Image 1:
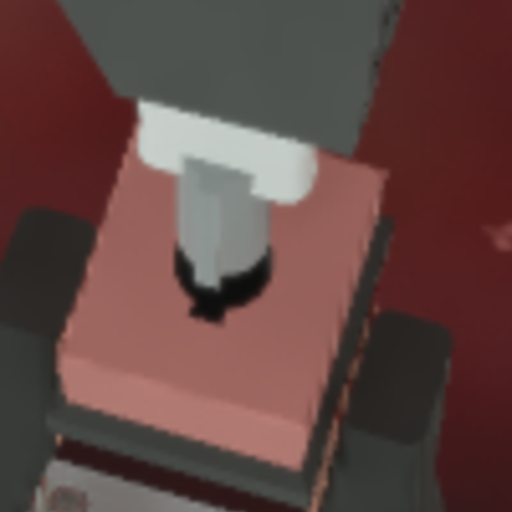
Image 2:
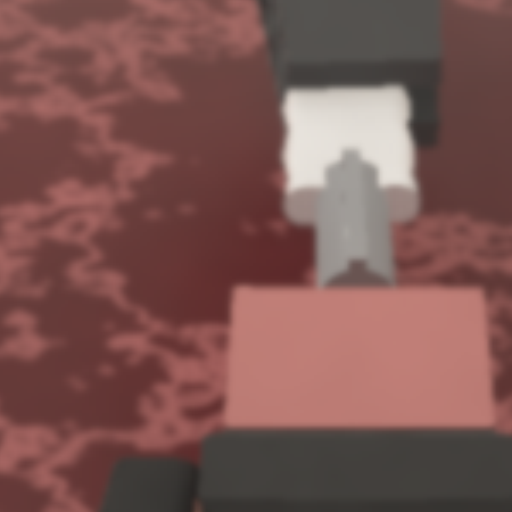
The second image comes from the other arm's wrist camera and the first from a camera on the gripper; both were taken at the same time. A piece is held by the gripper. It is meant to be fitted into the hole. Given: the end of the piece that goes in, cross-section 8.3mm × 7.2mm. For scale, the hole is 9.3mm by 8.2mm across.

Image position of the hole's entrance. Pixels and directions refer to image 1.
(223,261)
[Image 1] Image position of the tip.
(223,234)
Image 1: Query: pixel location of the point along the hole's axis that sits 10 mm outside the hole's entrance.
(224,224)
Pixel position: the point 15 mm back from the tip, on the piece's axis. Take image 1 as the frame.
(227,146)
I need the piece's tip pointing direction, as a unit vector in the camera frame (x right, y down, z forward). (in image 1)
[-0.04, 0.31, 0.95]
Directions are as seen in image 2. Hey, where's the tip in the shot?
(357,296)
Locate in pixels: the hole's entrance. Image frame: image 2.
(357,367)
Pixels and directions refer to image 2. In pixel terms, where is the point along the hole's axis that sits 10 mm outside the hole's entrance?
(357,282)
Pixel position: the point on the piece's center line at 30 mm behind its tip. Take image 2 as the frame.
(346,108)
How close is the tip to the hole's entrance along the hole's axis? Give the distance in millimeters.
8.1 mm
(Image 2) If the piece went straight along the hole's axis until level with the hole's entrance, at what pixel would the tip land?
(357,365)
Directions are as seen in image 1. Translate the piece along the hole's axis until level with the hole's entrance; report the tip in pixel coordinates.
(223,264)
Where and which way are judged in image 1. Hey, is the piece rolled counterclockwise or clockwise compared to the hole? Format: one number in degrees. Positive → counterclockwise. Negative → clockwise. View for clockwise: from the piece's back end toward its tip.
0
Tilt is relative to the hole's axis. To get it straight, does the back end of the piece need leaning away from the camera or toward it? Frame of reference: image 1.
Toward the camera
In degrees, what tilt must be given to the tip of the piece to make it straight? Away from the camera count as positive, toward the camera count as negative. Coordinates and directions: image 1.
+8°
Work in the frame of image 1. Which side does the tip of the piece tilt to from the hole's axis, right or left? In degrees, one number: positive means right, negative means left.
0
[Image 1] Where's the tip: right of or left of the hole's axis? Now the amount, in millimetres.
0.0 mm
